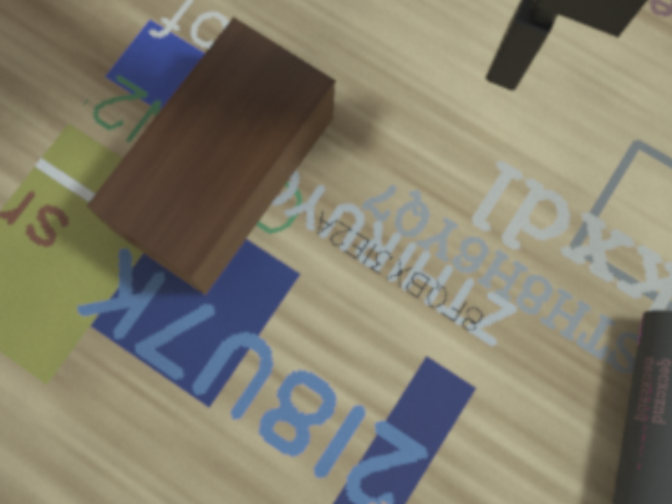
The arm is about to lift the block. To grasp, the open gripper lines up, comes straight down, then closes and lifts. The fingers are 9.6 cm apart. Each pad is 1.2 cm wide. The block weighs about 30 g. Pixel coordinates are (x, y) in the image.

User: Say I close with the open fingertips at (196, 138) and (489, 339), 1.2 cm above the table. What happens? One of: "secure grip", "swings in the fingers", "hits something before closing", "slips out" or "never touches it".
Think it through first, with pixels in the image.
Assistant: Way in: a finger hits the block at (203, 100).
Answer: hits something before closing
